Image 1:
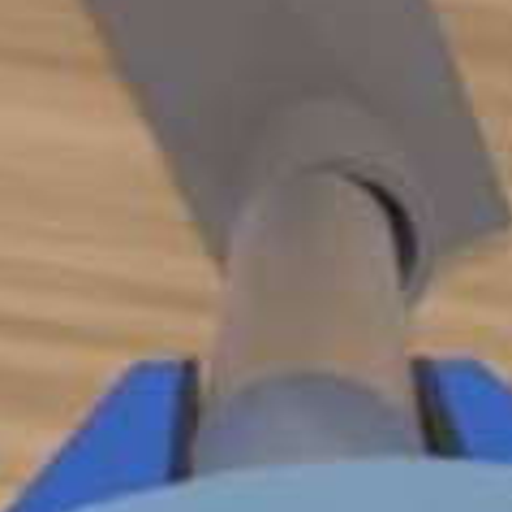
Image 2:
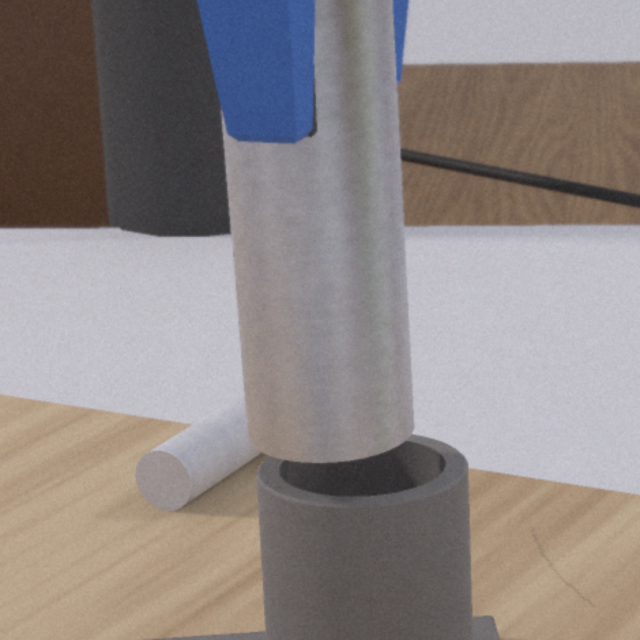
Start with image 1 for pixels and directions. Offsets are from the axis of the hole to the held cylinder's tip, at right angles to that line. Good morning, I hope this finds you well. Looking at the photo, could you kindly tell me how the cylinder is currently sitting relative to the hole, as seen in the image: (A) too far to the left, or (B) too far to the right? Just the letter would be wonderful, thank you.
A
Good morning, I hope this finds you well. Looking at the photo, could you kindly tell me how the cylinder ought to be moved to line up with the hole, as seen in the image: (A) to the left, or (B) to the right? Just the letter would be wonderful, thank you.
B
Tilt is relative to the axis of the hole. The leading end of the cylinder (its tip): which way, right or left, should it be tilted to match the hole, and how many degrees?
Left, 3°
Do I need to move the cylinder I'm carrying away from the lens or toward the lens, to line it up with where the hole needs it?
I need to move it away from the lens.
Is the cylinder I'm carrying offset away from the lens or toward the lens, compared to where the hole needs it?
It's offset toward the lens.
